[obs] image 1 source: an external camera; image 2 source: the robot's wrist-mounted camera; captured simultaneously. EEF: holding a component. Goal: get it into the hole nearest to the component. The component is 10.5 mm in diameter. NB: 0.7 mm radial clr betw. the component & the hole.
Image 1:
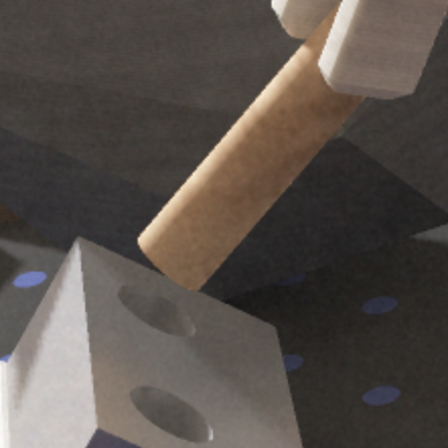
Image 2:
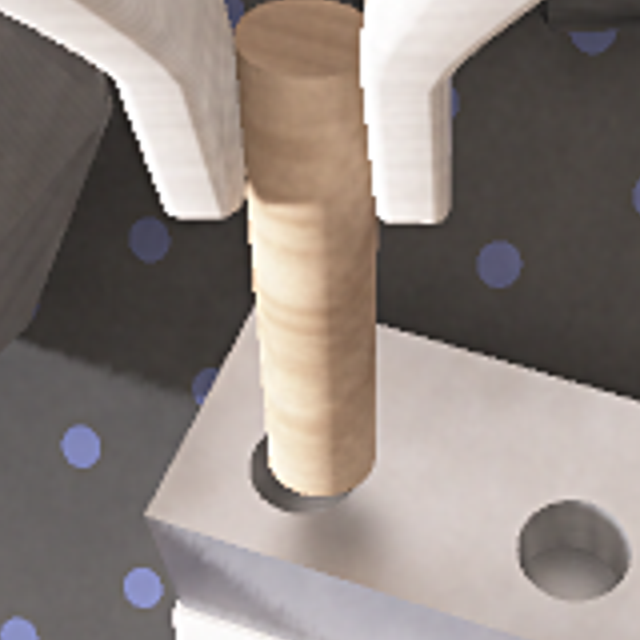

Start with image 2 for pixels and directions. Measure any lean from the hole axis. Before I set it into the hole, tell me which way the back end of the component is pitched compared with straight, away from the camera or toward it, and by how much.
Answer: Away from the camera by 9.8°
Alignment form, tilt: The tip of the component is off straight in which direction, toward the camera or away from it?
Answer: The tip is off straight by 9.8° toward the camera.
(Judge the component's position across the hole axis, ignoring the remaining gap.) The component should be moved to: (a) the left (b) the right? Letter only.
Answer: a
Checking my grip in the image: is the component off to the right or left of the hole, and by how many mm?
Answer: Right, 1.9 mm
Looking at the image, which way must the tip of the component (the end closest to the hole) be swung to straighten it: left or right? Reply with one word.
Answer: right
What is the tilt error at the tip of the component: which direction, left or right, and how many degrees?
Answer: Left, 4.8°
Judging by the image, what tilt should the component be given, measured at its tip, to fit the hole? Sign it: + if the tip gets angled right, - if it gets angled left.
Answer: 4.8°
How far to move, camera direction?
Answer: 4.5 mm away from the camera.
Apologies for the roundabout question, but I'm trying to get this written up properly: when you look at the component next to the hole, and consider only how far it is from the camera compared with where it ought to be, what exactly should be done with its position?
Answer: Move it farther from the camera
